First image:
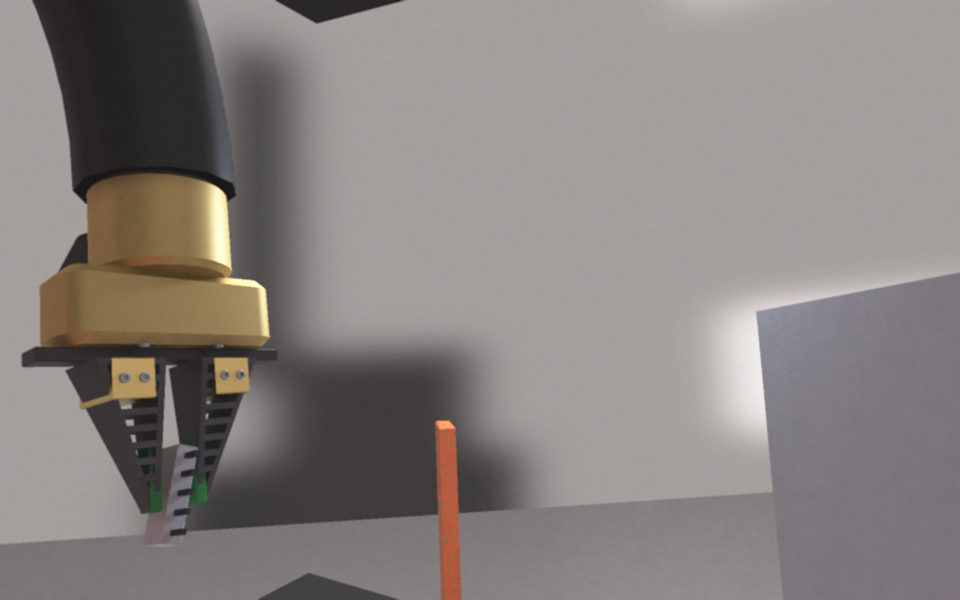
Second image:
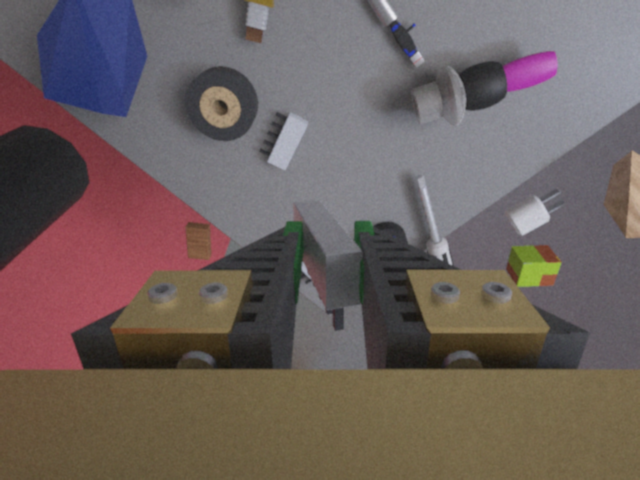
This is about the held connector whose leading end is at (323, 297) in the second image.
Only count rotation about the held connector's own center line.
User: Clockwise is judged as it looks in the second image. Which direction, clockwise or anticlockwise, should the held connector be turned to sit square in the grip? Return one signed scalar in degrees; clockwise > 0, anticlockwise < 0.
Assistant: +15
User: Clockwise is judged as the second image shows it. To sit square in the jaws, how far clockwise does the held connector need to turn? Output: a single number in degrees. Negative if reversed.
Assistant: +15
